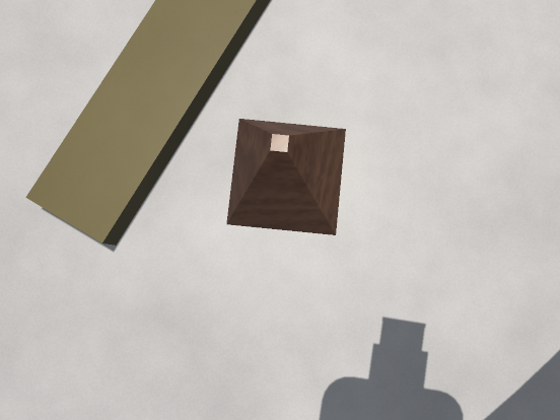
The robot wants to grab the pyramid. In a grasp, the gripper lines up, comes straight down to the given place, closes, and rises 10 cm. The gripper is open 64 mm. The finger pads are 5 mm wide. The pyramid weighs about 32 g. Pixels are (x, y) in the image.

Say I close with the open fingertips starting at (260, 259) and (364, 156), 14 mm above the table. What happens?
It slips out as the fingers close.
